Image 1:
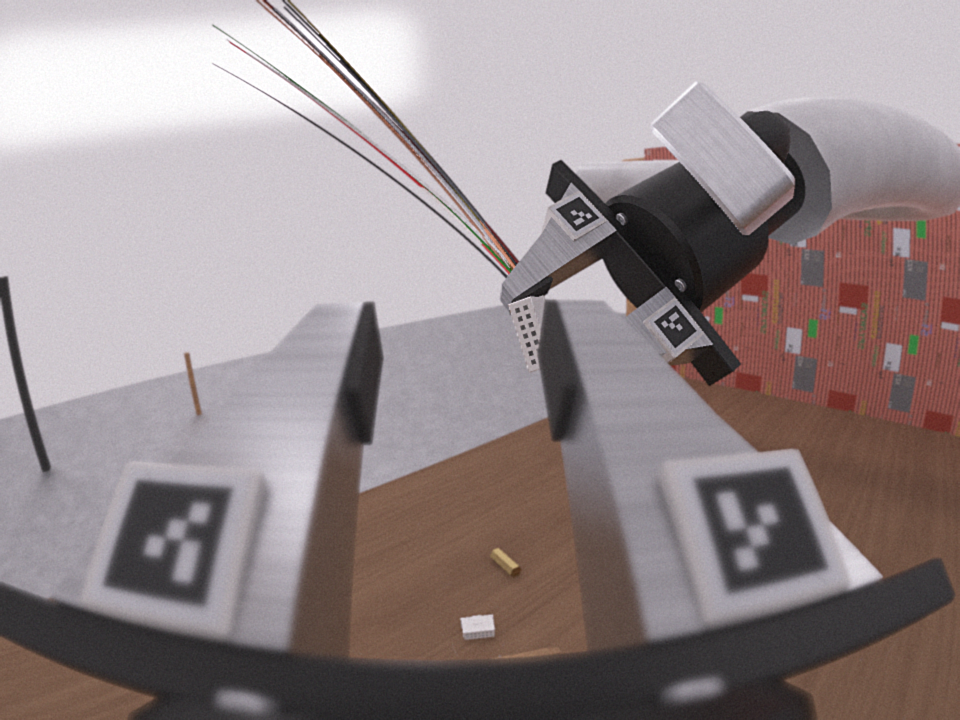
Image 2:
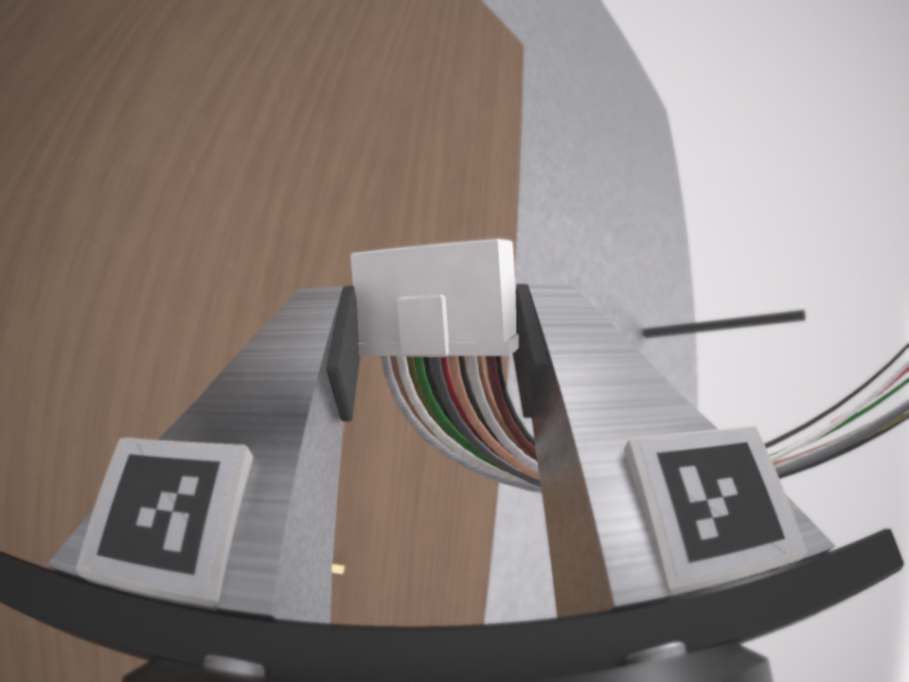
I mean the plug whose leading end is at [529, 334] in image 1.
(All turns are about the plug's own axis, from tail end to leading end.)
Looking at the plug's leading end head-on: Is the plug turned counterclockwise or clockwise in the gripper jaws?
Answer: clockwise
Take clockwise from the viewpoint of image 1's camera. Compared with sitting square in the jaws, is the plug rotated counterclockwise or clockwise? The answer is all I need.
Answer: clockwise
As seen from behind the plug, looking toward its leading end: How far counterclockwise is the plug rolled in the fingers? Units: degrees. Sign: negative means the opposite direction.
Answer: 22.8
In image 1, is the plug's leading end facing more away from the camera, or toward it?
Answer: toward
